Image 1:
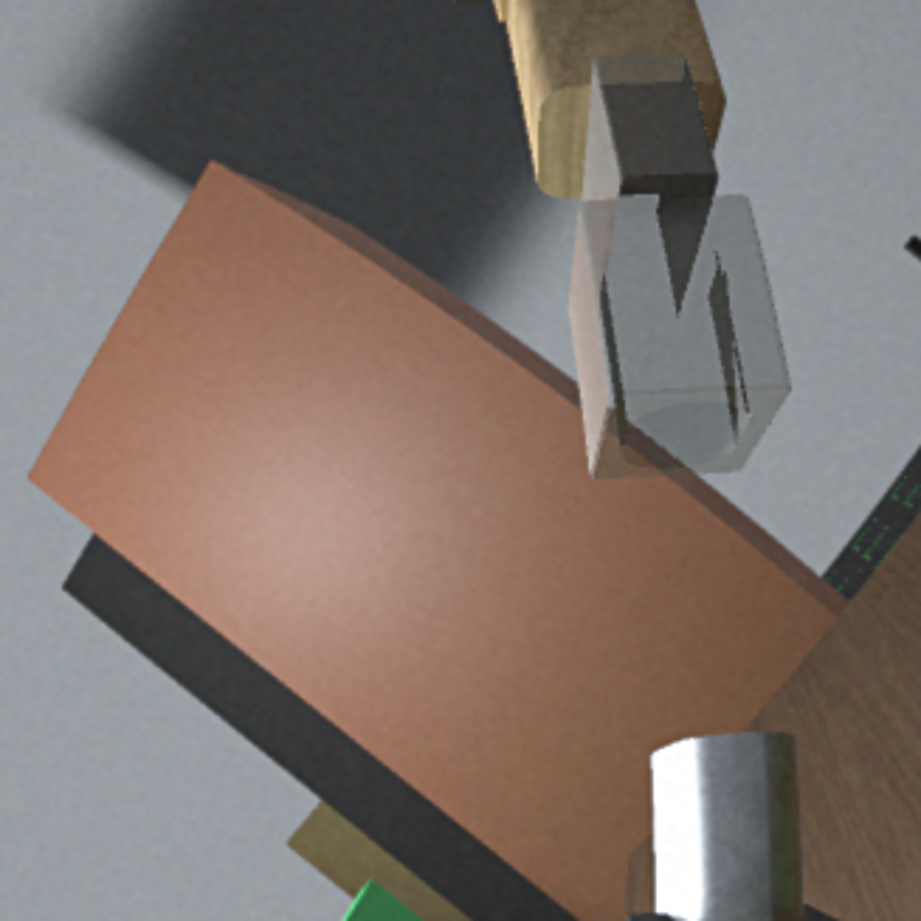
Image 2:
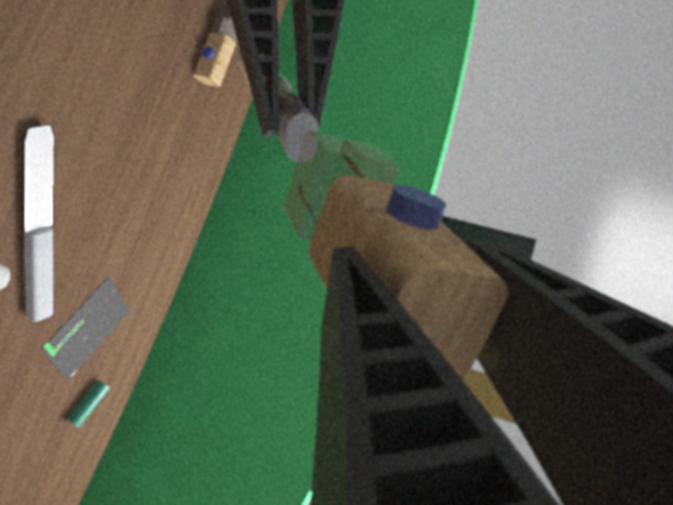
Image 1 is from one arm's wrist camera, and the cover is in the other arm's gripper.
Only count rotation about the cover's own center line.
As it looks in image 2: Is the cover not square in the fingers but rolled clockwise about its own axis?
Yes
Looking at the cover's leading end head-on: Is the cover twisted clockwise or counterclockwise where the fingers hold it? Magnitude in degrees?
Counterclockwise, 12°
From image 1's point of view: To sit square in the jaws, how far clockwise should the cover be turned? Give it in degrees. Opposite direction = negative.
12
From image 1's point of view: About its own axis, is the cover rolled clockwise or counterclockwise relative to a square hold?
Counterclockwise
